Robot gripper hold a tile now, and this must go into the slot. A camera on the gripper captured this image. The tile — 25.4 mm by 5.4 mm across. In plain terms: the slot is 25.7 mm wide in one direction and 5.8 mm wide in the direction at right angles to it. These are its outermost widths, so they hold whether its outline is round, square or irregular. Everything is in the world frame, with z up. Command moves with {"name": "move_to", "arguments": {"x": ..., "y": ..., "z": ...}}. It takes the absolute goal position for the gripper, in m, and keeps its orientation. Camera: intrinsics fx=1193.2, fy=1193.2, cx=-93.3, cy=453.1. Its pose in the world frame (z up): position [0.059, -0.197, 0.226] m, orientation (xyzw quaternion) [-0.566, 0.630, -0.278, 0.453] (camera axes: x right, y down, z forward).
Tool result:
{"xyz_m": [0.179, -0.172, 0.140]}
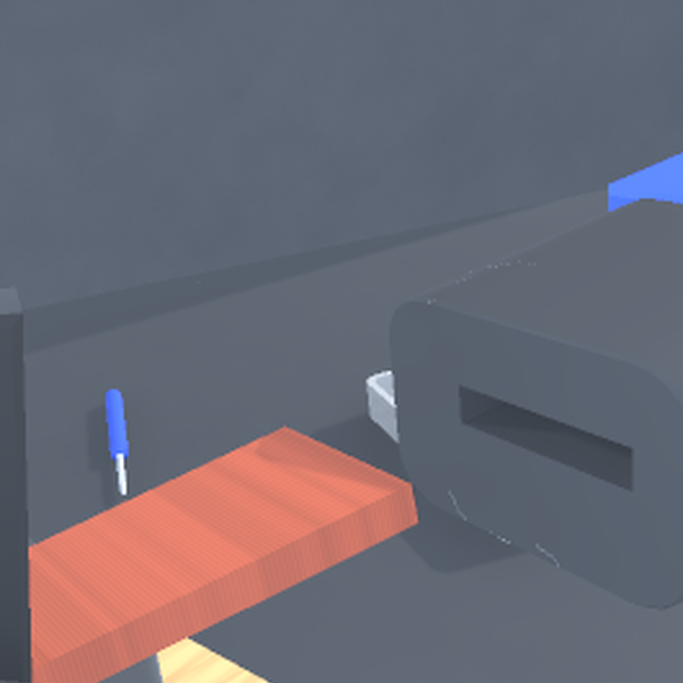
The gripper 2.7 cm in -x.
{"name": "move_to", "arguments": {"x": 0.152, "y": -0.172, "z": 0.140}}
